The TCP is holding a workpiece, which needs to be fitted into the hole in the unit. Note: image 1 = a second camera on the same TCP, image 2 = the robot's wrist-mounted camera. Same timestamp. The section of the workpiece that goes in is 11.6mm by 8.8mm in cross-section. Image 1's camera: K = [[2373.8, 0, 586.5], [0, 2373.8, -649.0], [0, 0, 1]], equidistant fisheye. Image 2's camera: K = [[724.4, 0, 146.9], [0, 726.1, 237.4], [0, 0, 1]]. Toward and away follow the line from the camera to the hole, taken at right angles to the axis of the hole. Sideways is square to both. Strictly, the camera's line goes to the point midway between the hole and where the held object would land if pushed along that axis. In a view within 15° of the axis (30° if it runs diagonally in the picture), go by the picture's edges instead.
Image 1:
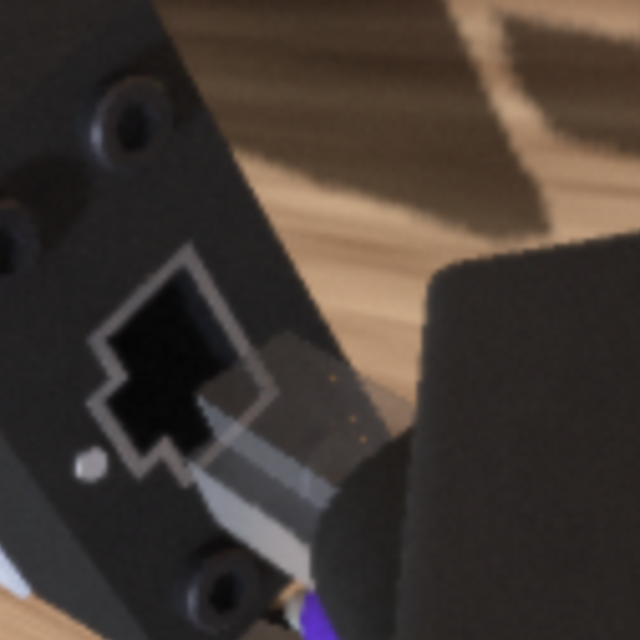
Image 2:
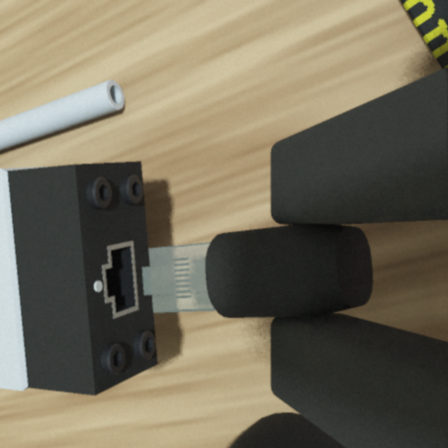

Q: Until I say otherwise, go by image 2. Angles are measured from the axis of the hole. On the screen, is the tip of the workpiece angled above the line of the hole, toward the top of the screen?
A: No
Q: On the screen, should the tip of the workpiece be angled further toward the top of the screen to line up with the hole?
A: Yes
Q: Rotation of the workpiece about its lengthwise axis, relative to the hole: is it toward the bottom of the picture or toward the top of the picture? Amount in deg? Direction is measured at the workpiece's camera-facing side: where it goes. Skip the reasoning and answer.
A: Up, 6°
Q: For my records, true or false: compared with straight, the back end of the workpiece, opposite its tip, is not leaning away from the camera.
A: True
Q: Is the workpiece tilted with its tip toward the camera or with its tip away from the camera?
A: It's tilted 8° with its tip away from the camera.
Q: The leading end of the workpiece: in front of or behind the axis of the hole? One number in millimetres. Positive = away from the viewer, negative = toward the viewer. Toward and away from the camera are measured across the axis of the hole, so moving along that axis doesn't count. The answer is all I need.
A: -1.5
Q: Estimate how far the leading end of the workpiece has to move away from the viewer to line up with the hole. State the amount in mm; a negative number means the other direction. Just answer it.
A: 1.5
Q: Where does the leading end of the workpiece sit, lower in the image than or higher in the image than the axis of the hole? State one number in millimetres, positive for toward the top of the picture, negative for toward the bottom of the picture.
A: -0.1
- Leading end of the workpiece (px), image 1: (274,435)
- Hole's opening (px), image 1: (186,368)
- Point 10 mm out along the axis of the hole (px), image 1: (297,421)
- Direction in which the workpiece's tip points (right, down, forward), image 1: [-0.63, 0.00, 0.77]
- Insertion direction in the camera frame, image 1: [-0.75, -0.01, 0.67]
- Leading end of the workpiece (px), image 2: (161,279)
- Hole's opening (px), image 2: (123,278)
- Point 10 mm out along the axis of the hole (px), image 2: (167,279)
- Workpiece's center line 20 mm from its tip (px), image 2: (254,273)
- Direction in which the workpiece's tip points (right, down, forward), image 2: [-0.76, 0.09, 0.65]
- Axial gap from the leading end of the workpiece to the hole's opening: 9.6 mm
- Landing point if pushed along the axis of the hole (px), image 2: (118,279)
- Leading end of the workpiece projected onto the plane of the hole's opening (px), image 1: (168,382)
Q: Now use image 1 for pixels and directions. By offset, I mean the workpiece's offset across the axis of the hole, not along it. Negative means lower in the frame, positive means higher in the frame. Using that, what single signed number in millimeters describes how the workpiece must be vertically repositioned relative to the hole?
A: +1.3 mm
